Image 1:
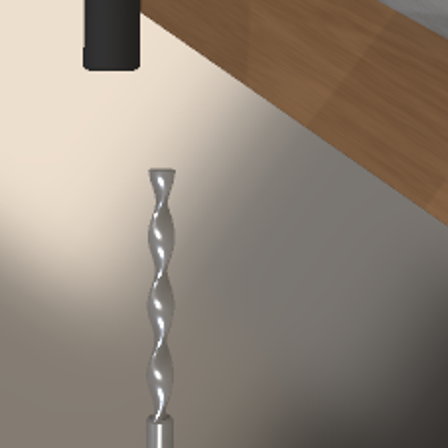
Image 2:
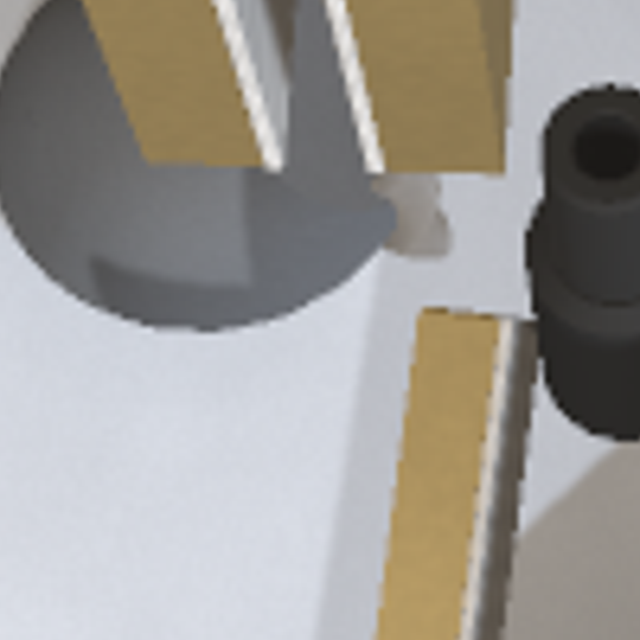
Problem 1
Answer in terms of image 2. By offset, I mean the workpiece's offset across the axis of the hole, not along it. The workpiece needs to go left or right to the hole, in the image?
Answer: Right

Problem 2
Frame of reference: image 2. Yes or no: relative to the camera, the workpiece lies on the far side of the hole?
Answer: No

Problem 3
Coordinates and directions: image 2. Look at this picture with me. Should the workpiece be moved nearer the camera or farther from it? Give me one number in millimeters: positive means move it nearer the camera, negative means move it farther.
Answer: -7.7 mm
